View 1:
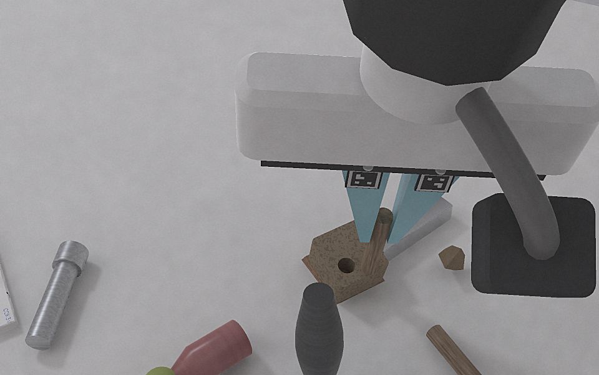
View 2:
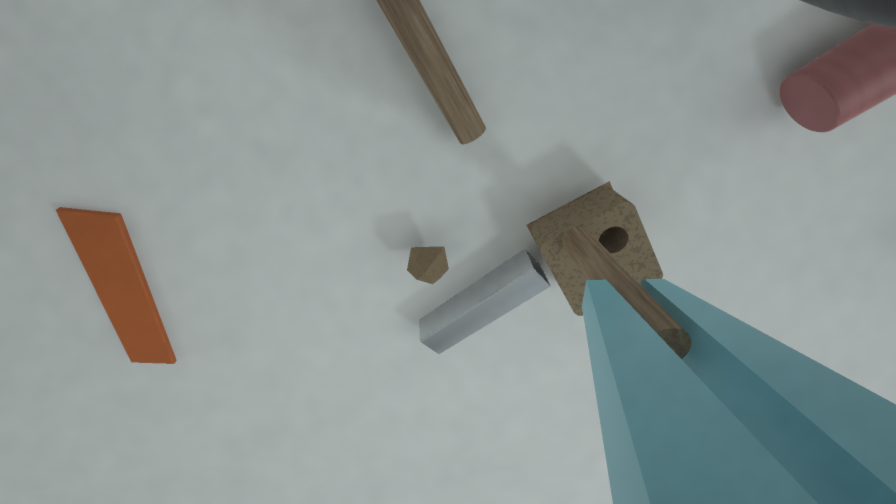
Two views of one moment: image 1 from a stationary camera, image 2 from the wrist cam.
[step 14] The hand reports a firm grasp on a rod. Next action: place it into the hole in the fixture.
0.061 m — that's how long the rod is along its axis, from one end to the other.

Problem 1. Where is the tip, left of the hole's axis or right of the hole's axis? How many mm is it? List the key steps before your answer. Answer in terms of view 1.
Tip at [369, 267], hole at [346, 265]
Gap along the axis ≈ 1.0 mm
Pushed straight in, it lands at [369, 267]
Its miss has a component of 22.0 px right
Scale that way ≈ 1.63 px/mm
Offset = 22.0 / 1.63 = 13.5 mm
Answer: Right, 13.5 mm

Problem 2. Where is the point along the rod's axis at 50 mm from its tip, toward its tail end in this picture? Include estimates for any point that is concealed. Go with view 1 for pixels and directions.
[380, 225]

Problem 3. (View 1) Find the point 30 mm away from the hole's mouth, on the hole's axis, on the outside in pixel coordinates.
[354, 241]

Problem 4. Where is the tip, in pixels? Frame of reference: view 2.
[576, 239]

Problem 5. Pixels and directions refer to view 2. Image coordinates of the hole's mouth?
[613, 240]

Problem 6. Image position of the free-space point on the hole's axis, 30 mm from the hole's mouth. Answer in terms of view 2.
[650, 279]

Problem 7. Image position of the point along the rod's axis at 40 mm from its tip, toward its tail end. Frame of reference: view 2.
[624, 296]

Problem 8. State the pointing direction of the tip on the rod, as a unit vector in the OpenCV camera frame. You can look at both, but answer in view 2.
[-0.01, -0.42, 0.91]

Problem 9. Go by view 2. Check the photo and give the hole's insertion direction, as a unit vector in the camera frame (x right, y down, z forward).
[0.04, -0.42, 0.91]

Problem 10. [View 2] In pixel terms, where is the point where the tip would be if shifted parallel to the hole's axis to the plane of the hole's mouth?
[575, 238]
